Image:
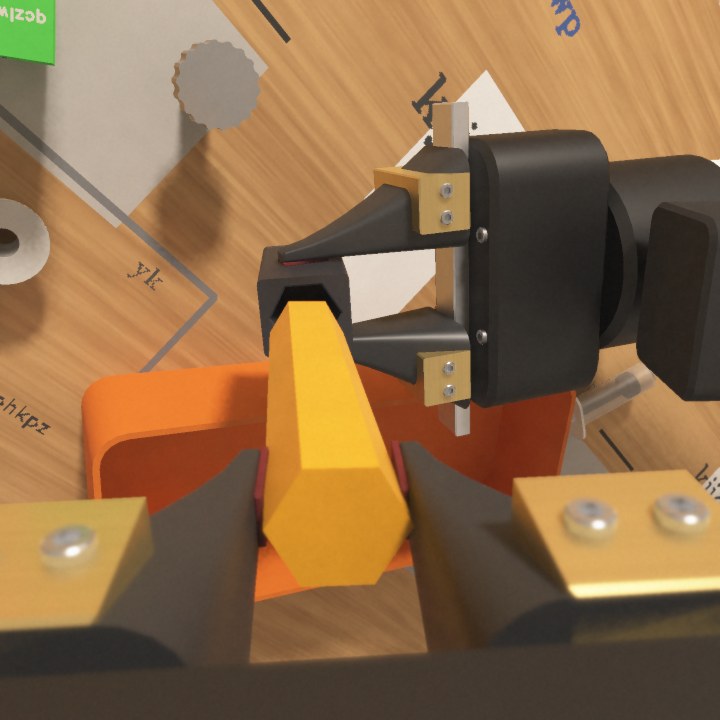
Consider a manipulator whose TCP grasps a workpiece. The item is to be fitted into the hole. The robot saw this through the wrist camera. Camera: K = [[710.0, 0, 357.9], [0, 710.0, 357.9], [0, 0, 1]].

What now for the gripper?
Tilt the workpiece's rear end 3° away from the viewer, pivoting on its tip. Twist it 5° anticlockwise, as seen from its rear end. Shift the workpiece 2 mm away from the viewer. Then slide it straight in.
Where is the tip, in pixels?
(306, 332)
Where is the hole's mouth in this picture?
(306, 316)
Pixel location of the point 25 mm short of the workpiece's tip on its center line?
(311, 358)
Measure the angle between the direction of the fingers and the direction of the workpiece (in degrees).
5
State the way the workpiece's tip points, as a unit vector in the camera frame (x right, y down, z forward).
[-0.11, -0.28, 0.95]
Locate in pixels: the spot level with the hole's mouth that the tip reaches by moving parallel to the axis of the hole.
(305, 309)
